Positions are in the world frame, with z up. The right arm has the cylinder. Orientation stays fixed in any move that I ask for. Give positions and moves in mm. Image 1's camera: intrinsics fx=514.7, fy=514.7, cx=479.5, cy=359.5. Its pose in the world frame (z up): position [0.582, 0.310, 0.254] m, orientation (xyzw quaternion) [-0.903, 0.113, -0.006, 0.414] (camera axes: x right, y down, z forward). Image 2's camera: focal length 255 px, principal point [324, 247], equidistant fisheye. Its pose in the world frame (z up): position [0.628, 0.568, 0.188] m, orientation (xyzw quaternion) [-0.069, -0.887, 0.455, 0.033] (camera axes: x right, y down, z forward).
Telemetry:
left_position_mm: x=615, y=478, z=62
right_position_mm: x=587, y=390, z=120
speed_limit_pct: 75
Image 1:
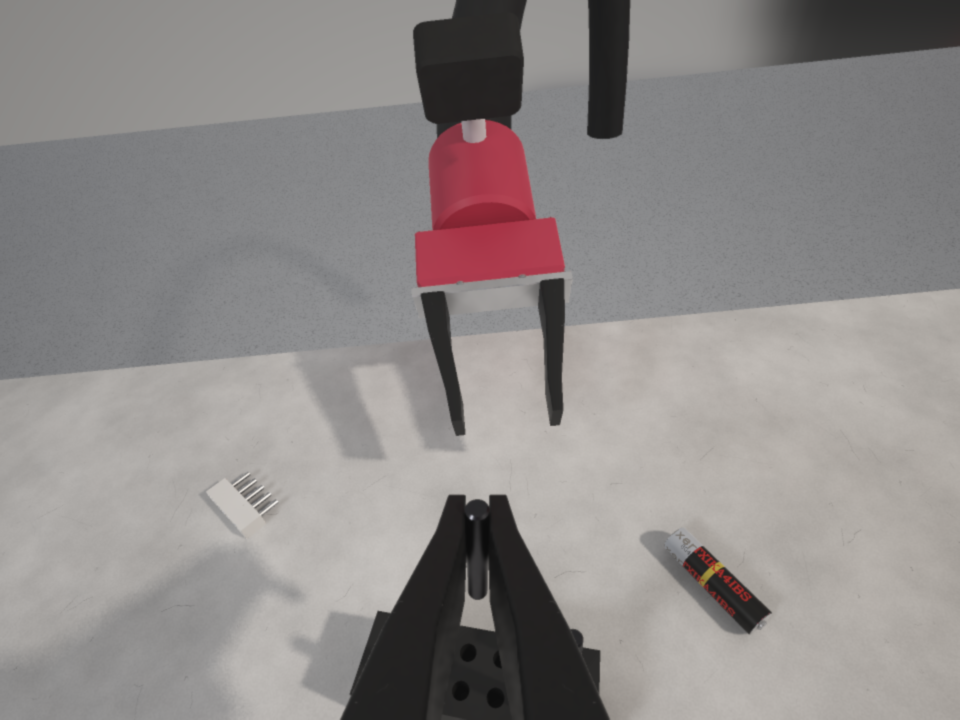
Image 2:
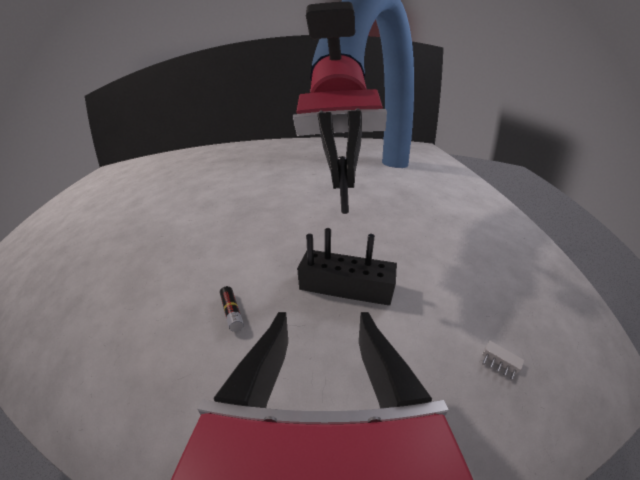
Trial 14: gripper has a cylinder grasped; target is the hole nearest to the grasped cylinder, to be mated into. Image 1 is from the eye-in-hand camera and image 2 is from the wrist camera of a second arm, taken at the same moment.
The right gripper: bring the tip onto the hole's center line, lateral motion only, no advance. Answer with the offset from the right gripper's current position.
x=4, y=-1, z=0
